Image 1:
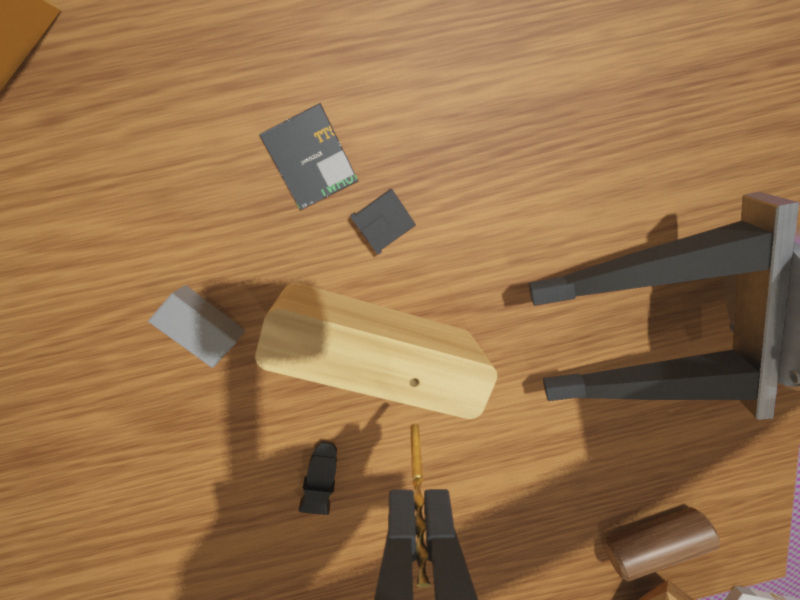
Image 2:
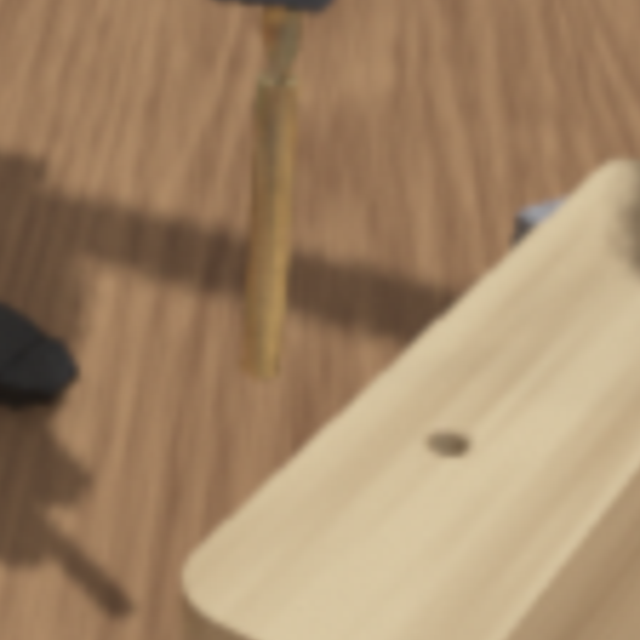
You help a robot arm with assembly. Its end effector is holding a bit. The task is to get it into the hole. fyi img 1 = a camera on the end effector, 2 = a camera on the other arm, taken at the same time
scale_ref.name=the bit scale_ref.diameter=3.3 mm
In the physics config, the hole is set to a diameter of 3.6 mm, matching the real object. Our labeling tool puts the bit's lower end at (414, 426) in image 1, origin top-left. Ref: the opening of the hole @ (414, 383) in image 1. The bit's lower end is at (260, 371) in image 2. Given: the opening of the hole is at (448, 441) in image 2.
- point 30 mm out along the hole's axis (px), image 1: (427, 433)
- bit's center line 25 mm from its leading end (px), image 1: (417, 477)
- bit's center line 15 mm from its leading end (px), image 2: (270, 208)
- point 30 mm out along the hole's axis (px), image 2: (500, 117)
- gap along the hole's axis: 2.8 mm
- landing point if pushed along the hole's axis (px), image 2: (258, 399)
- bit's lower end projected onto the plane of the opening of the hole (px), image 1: (413, 422)
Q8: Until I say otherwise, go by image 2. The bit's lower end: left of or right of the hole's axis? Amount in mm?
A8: 16.0 mm left
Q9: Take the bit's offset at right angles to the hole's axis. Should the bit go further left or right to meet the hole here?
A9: right
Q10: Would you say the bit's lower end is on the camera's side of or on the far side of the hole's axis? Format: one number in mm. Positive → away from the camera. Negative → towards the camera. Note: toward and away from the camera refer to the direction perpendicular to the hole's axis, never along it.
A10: 2.4
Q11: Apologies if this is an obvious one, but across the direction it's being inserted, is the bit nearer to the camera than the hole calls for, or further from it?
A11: further
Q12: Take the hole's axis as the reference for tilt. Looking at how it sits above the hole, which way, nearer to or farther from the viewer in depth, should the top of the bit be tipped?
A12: Toward the viewer
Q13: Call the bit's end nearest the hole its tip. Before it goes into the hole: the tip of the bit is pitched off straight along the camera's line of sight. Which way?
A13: Toward the lens
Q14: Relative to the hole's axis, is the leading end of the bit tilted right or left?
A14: right
